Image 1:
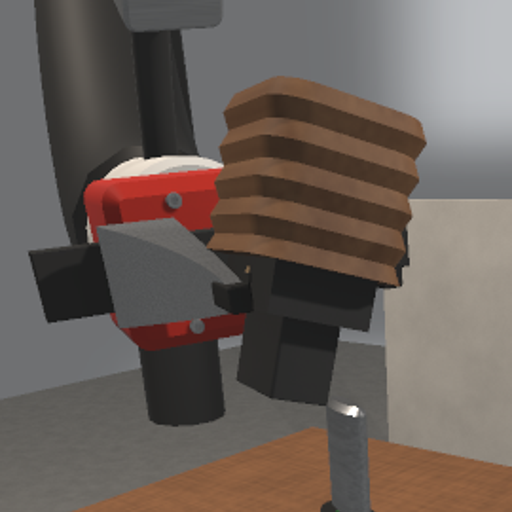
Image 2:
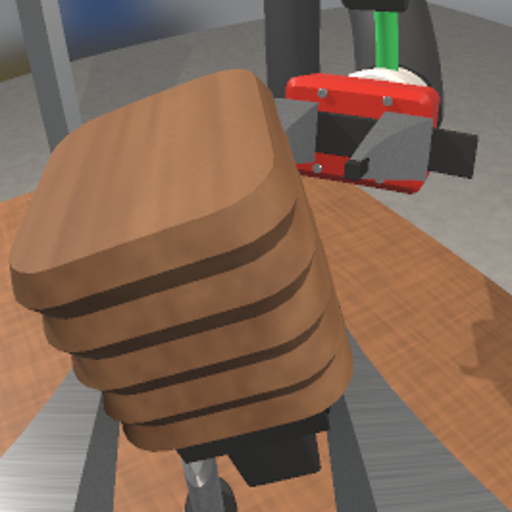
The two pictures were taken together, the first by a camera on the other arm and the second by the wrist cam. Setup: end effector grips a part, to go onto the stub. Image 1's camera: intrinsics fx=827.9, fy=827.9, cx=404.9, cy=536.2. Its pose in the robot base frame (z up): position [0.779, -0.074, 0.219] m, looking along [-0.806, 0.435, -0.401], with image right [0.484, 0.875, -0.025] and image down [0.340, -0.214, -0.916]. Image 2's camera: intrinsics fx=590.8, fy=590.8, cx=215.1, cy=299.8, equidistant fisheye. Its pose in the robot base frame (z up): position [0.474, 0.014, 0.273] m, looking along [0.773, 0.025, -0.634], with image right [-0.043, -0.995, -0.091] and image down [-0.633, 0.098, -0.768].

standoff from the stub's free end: 5.1 mm
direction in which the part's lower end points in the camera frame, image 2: [0.35, 0.70, 0.63]
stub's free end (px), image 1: (345, 400)
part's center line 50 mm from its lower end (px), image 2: (198, 266)
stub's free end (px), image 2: (196, 443)
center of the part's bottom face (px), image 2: (278, 423)
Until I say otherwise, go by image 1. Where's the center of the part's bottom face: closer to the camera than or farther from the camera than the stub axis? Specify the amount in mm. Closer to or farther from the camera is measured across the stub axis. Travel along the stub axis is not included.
closer, 7.2 mm
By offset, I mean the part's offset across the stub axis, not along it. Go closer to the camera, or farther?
Farther.
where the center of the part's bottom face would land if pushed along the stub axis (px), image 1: (281, 410)
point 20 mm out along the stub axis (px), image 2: (185, 388)
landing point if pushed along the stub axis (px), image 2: (278, 436)
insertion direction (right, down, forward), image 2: [0.09, 0.77, 0.63]
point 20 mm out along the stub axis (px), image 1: (341, 332)
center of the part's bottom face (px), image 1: (279, 392)
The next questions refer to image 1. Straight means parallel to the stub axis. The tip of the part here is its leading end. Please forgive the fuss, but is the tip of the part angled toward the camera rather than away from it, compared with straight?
Yes
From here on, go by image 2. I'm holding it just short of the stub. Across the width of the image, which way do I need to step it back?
To the left.
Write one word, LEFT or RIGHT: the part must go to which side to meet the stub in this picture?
LEFT
